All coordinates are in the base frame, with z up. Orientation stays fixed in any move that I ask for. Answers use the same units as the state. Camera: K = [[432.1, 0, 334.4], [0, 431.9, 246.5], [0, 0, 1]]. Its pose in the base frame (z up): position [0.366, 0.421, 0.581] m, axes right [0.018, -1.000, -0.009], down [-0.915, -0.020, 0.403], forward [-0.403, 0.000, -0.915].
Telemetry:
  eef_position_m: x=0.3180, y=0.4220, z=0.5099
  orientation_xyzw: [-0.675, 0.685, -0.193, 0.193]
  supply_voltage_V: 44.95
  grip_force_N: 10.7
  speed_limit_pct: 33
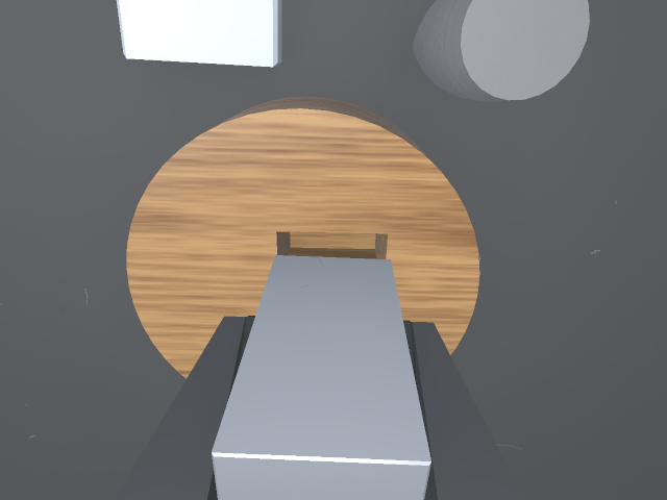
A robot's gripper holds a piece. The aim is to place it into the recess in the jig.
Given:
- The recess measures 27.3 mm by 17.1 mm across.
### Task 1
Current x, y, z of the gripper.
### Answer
x=0.3180, y=0.4220, z=0.5099

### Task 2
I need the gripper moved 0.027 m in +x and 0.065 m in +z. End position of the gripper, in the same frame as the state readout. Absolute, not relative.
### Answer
x=0.3450, y=0.4220, z=0.5749

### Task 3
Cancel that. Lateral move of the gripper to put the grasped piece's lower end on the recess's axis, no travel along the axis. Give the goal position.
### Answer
x=0.3194, y=0.4223, z=0.5099
